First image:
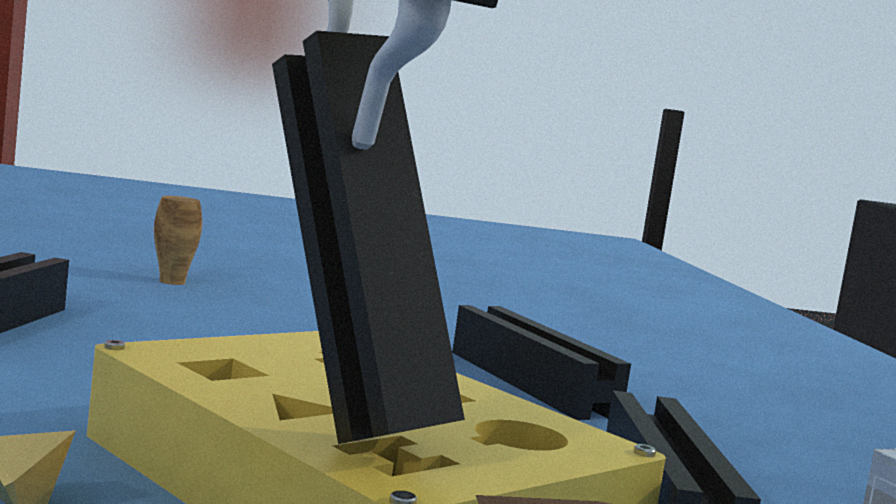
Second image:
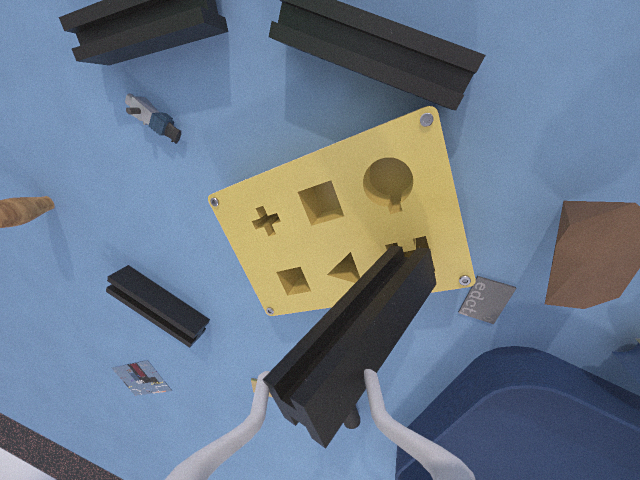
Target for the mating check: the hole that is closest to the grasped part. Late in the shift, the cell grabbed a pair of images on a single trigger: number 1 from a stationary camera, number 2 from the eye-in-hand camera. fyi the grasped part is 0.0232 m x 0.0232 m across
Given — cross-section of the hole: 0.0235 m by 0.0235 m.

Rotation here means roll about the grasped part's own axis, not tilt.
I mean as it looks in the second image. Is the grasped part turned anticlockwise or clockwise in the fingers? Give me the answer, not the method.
Anticlockwise
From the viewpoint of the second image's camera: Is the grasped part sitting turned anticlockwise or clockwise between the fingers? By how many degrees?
23 degrees anticlockwise
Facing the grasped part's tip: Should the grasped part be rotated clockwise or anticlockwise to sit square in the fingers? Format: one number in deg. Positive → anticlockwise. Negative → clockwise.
23
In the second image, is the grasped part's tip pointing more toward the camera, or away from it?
Away
